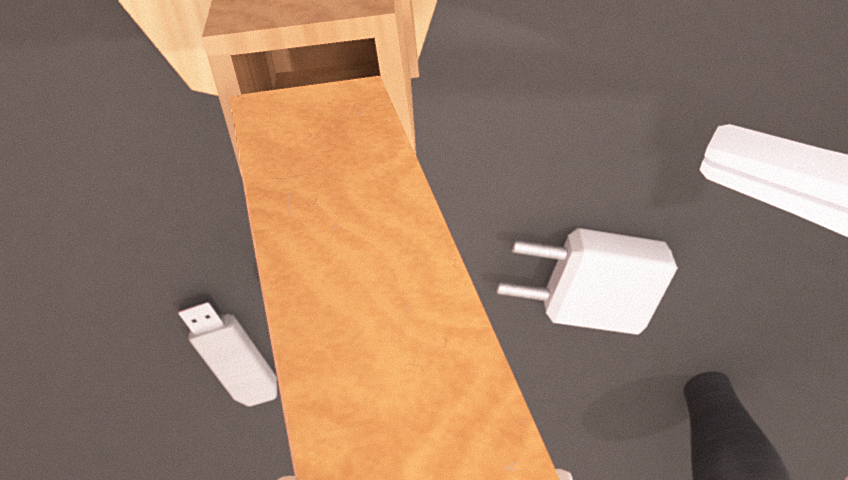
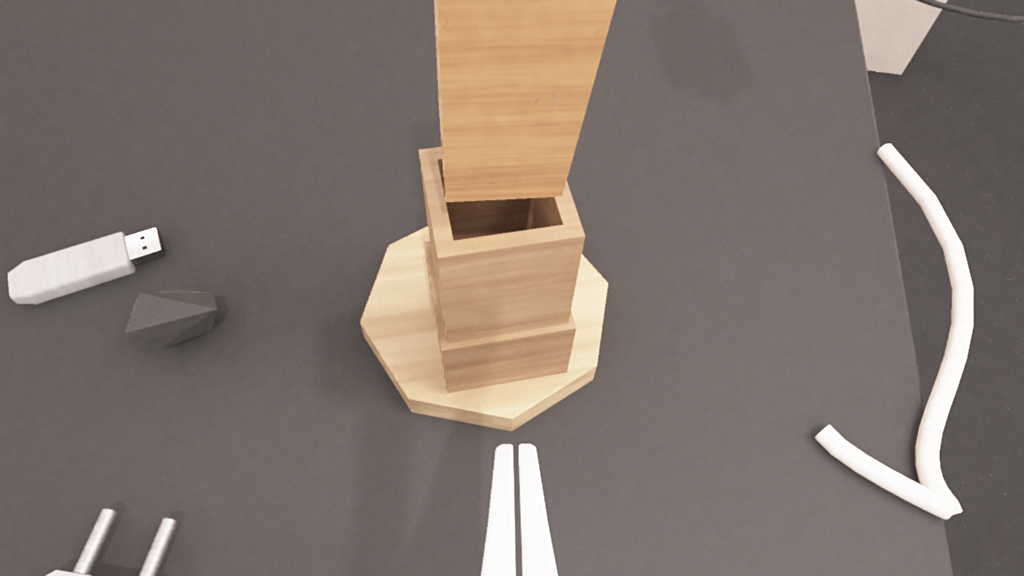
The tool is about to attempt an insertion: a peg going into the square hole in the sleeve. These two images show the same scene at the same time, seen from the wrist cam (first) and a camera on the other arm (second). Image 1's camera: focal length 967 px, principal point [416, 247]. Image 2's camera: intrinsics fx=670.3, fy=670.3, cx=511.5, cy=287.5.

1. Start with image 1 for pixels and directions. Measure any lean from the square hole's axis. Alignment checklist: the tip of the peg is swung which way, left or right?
left
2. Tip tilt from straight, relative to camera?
3° away from the camera.
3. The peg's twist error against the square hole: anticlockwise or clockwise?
The twist error is clockwise.
